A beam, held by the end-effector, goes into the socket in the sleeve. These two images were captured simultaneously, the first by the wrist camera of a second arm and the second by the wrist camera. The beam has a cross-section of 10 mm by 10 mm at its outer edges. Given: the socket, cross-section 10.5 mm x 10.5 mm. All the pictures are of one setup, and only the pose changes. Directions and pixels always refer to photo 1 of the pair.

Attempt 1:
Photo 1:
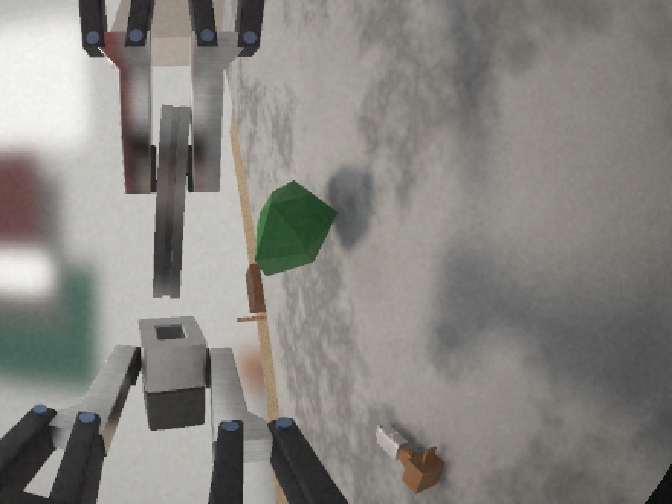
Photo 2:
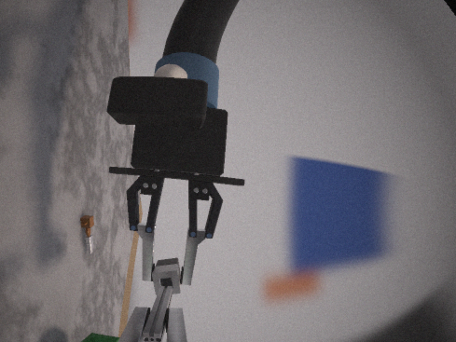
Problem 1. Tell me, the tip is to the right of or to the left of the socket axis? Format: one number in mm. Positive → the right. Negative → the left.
-1.5
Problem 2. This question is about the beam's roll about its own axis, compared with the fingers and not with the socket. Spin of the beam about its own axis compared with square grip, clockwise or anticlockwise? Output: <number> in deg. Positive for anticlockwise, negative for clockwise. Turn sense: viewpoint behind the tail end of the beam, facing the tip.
2
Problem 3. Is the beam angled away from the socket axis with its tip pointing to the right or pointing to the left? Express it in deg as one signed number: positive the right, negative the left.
-3
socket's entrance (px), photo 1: [170, 331]

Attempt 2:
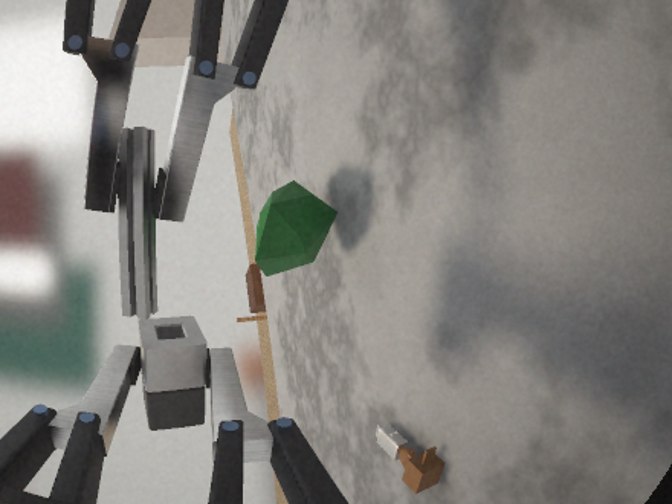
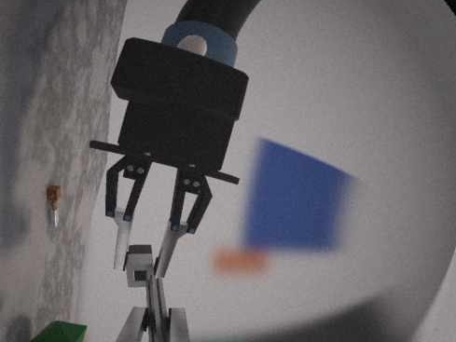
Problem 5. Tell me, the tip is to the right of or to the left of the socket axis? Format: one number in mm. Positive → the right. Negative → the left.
-11.4
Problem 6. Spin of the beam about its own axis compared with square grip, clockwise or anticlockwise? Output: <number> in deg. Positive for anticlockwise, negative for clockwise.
-33
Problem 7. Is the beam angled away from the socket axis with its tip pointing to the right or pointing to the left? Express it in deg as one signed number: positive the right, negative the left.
0
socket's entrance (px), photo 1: [170, 331]

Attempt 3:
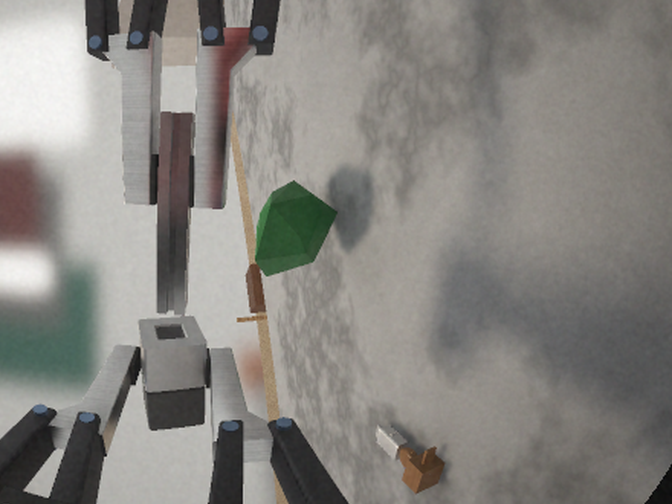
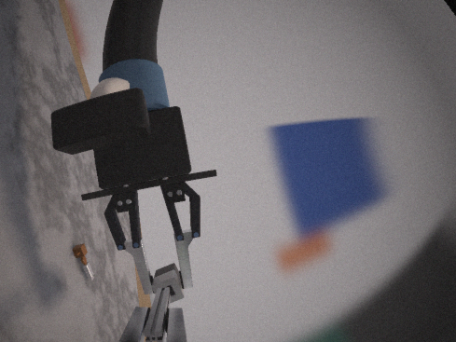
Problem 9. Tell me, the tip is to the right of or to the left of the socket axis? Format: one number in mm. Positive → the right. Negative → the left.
0.8
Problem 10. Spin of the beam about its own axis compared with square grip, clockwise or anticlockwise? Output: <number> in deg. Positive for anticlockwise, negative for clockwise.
6
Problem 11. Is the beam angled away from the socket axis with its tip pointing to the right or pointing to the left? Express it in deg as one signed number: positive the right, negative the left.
-2
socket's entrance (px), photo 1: [170, 331]

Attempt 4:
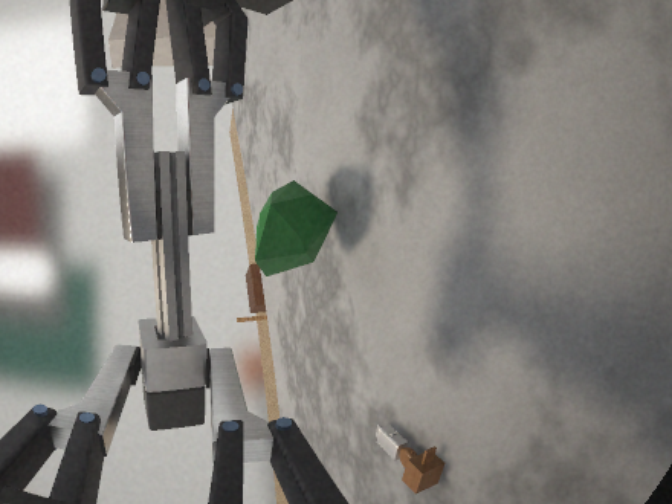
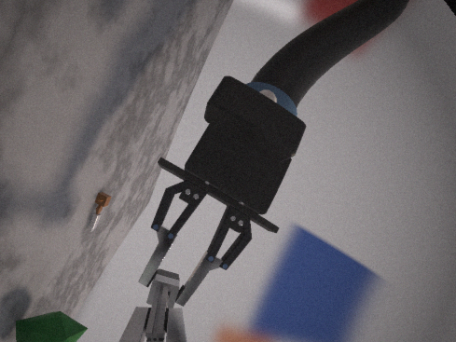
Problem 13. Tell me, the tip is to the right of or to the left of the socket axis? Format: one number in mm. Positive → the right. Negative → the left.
1.8
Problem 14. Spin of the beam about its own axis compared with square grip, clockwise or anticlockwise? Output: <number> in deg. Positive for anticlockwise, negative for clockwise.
2
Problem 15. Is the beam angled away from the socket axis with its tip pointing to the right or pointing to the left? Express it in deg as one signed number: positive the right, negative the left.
3
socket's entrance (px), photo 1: [170, 331]

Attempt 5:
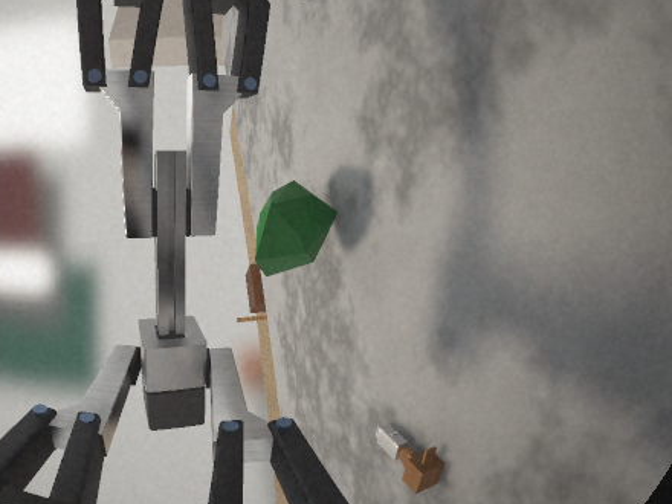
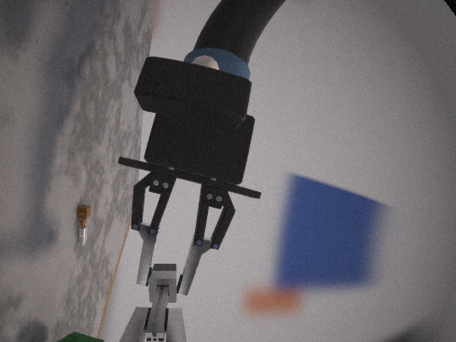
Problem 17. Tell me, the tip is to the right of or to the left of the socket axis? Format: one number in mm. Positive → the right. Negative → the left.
0.0
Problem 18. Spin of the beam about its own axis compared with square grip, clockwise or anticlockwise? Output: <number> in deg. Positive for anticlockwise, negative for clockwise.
0
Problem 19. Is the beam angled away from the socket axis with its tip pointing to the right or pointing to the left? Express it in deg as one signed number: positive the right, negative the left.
0
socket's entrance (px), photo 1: [170, 331]

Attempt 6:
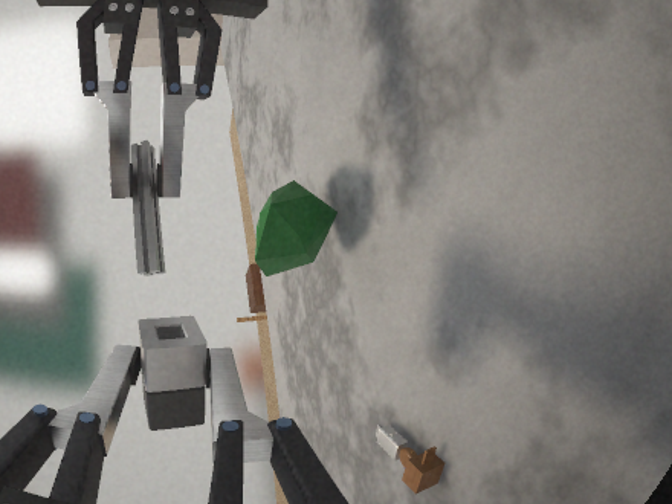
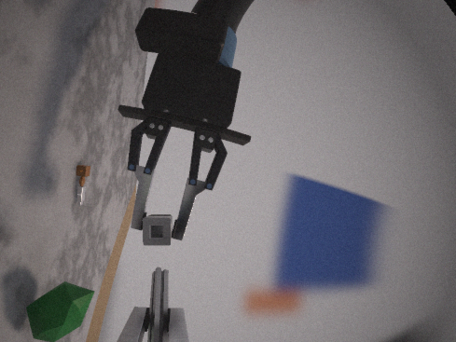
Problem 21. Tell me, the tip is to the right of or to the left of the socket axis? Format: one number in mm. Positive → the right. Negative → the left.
-7.4
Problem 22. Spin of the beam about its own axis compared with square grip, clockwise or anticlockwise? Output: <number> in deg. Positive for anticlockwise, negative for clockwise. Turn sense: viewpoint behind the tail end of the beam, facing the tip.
-29
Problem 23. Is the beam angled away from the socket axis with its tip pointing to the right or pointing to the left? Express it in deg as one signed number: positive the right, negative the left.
5
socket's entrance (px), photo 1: [170, 331]
